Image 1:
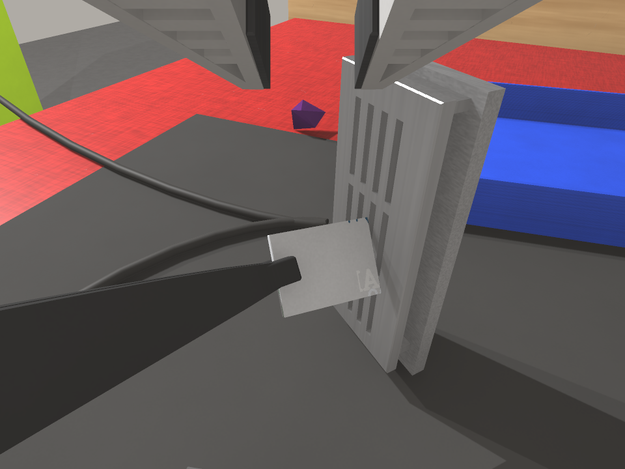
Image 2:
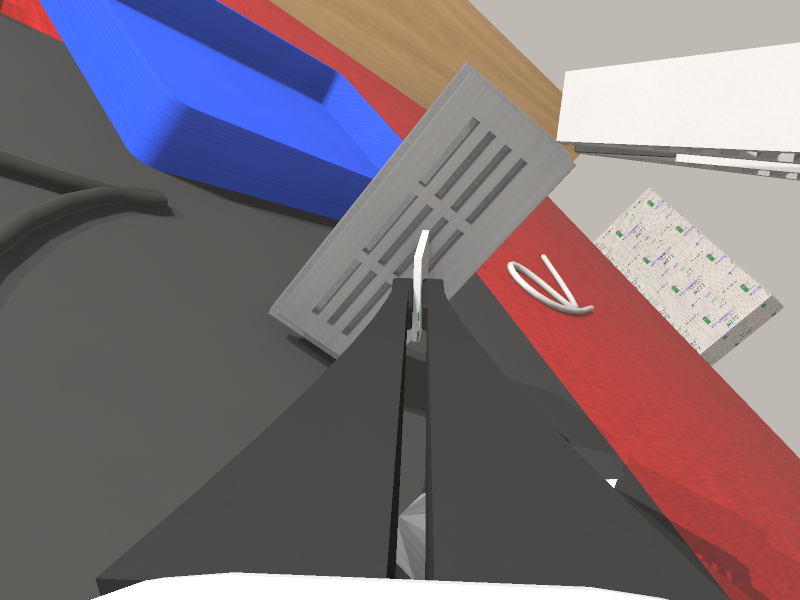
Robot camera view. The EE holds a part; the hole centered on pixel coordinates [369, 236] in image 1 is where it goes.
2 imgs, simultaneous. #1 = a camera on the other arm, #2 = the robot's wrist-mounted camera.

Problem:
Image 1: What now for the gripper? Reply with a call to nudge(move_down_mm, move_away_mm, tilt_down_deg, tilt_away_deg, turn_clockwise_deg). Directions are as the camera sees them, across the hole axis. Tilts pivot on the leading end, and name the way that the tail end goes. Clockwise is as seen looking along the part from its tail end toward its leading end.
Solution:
nudge(-6.0, 0.8, 7, -3, 38)
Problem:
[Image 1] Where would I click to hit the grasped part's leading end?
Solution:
(373, 255)
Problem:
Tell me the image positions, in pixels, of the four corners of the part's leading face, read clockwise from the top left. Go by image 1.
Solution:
(364, 217), (367, 216), (381, 292), (378, 292)
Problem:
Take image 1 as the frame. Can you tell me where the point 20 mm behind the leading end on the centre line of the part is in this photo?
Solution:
(314, 267)
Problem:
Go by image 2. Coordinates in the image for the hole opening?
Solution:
(420, 248)
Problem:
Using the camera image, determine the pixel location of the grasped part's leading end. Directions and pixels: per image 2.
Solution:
(424, 267)
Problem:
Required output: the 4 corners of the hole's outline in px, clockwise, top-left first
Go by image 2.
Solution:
(442, 216), (449, 221), (399, 278), (392, 273)
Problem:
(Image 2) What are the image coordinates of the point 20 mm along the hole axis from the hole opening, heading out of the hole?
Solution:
(419, 273)
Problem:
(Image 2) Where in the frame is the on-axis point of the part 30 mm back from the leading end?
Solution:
(417, 298)
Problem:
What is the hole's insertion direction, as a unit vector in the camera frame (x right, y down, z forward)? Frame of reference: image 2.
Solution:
[0.04, -0.44, 0.90]
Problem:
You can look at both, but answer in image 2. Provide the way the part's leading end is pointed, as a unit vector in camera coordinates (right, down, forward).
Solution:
[0.11, -0.34, 0.94]
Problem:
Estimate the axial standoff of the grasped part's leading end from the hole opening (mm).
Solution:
1.5 mm
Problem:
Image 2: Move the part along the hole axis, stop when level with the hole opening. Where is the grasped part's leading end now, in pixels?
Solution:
(424, 265)
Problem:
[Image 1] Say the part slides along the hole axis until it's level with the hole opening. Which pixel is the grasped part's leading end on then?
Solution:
(377, 253)
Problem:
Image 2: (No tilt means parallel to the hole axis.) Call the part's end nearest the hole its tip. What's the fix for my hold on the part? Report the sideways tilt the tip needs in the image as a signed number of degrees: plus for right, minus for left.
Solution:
-3.9°
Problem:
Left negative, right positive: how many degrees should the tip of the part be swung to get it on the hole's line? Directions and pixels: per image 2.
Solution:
-3.9°
